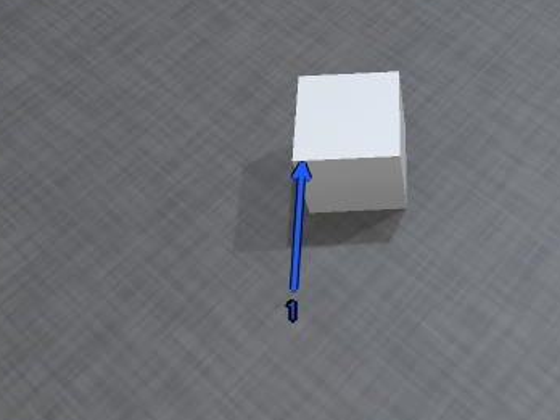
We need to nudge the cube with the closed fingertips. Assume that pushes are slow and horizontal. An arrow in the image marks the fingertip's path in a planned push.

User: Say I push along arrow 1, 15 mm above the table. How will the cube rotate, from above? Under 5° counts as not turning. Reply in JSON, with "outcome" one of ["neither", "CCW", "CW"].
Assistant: {"outcome": "CW"}

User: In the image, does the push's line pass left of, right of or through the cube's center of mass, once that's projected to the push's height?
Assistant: Left of it

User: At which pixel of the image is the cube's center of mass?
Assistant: (353, 143)

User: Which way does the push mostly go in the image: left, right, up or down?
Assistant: up
